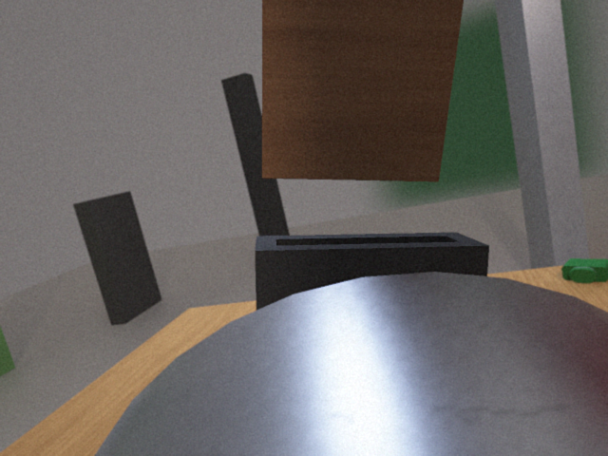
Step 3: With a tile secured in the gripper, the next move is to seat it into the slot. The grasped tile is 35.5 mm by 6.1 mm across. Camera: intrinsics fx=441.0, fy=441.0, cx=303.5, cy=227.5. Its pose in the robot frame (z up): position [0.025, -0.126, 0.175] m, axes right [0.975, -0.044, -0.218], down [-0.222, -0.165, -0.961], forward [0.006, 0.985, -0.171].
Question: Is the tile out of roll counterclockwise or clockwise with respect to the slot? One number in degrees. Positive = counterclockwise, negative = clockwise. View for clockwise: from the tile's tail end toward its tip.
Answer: -2

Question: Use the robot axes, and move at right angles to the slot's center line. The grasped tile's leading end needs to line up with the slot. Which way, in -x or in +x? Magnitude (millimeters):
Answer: 3 mm +x

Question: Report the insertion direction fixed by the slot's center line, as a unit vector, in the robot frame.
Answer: [-0.21, 0.00, -0.98]

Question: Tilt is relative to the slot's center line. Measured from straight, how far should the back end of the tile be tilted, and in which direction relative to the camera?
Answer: 10°, away from the camera

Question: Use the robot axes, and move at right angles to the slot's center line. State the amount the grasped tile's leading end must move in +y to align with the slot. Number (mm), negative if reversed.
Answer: -5

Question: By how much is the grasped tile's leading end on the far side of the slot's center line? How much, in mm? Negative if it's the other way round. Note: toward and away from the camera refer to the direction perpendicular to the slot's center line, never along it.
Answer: 4

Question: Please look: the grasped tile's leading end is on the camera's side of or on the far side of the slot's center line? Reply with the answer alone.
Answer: far side

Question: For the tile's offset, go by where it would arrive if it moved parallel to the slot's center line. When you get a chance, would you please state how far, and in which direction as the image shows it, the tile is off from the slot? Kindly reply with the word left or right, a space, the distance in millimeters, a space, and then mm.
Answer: left 4 mm

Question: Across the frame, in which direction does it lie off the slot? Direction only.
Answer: left

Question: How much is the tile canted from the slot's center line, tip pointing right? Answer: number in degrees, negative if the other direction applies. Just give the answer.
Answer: -3

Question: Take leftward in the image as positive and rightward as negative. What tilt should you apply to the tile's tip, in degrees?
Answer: -3°

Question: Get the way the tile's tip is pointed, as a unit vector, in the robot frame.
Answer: [-0.24, 0.18, -0.95]
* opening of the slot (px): (366, 240)
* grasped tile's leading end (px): (349, 176)
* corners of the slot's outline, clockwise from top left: (275, 239), (446, 235), (459, 241), (276, 245)
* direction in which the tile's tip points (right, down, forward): [-0.03, 0.94, 0.34]
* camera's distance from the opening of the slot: 8.9 cm
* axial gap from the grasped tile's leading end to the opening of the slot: 12 mm
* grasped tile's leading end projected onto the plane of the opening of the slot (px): (348, 236)
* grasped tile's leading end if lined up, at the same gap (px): (367, 178)
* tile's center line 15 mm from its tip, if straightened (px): (350, 101)
